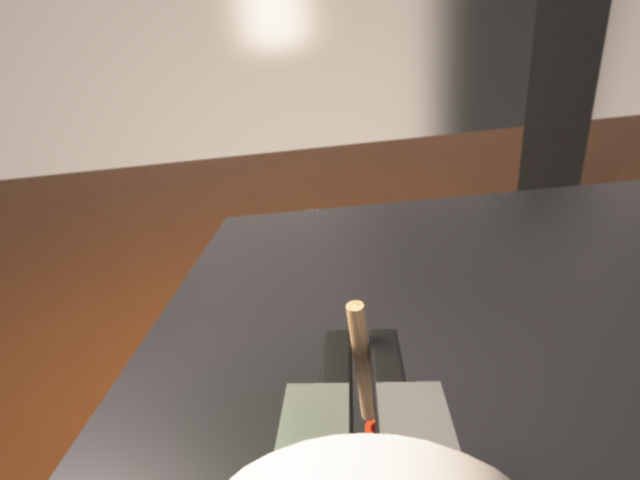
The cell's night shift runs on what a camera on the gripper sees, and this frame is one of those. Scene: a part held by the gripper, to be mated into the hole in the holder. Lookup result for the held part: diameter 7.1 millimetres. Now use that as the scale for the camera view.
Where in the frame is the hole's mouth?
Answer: (378, 428)

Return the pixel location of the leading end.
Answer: (369, 414)

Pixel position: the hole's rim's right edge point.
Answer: (386, 427)

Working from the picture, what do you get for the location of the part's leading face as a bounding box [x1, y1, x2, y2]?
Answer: [361, 408, 377, 421]

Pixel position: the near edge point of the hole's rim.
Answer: (379, 434)

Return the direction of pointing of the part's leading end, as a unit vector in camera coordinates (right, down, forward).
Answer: [0.15, 0.89, 0.43]

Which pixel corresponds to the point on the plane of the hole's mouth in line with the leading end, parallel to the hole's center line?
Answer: (370, 428)

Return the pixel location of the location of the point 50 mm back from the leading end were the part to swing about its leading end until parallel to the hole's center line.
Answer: (362, 327)

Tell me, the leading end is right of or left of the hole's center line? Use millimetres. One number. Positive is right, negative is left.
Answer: -4

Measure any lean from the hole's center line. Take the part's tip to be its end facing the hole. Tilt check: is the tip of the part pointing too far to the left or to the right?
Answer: right

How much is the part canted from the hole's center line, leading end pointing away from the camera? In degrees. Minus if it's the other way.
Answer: 1

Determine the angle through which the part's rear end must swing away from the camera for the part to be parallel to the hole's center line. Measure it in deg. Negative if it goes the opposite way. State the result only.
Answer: 1
